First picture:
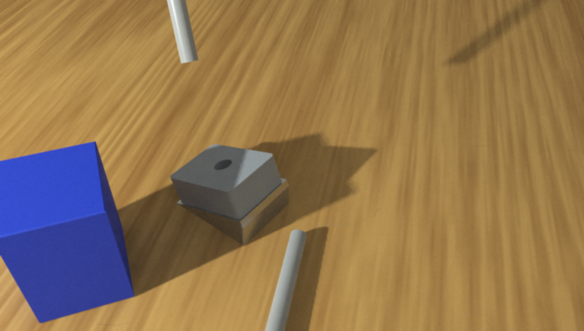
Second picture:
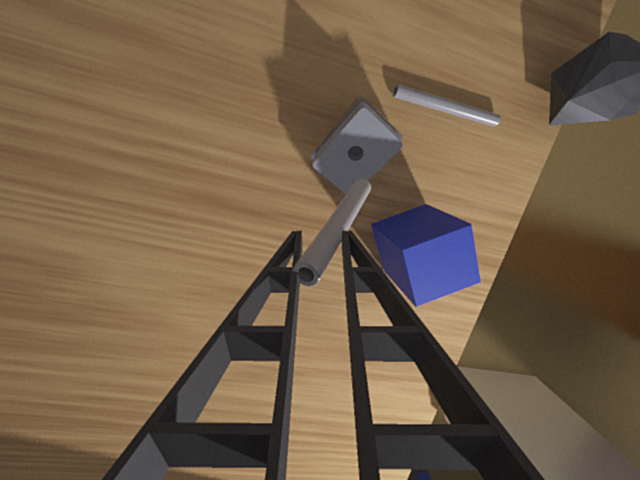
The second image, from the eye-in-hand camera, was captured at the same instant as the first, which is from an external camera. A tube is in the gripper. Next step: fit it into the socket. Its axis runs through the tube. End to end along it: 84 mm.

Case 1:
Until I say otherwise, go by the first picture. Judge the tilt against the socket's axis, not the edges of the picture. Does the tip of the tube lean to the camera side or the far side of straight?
It leans to the camera side, by 13°.
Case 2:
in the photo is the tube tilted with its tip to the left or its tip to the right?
left
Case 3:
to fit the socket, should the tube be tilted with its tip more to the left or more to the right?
right
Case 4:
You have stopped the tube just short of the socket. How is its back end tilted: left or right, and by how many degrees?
Right, 9°
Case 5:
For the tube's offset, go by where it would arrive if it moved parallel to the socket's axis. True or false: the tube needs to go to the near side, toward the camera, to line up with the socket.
False
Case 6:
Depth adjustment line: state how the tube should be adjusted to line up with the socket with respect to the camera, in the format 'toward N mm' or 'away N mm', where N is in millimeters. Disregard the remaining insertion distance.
away 2.5 mm
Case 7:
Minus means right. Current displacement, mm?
-3.6 mm
